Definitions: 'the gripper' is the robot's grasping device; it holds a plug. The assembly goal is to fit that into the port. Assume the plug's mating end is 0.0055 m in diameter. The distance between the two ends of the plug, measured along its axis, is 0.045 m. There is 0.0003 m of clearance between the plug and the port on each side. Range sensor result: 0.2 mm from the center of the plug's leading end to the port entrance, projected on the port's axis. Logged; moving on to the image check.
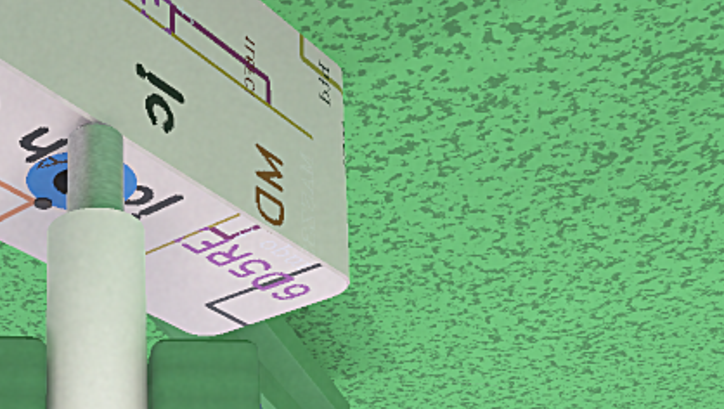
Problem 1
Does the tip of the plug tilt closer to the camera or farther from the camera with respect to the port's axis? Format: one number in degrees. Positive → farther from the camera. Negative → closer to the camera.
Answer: 1
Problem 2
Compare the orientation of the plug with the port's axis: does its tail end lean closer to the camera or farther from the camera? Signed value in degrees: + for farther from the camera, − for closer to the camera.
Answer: -1
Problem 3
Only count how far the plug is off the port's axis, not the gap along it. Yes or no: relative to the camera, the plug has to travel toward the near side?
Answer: No
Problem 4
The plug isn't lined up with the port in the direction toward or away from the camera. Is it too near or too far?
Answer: Too near
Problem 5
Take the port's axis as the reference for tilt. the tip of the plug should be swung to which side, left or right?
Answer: right
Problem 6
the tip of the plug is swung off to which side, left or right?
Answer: left
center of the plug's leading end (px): [95, 133]
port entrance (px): [81, 182]
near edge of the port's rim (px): [82, 166]
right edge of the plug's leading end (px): [114, 133]
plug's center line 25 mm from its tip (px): [96, 369]
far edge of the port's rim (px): [81, 197]
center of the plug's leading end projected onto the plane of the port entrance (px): [95, 131]
